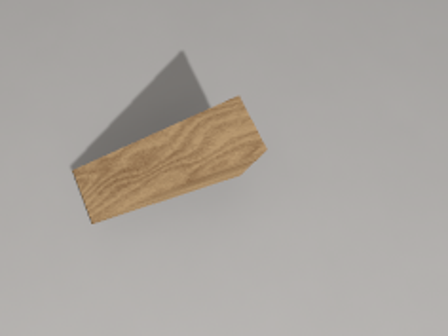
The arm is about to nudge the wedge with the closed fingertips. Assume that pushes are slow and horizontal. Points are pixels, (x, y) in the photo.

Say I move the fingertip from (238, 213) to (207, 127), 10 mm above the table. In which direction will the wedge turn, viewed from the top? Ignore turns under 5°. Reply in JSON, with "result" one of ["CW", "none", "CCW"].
{"result": "CCW"}

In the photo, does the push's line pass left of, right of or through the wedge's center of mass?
Right of it

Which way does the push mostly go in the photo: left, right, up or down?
up
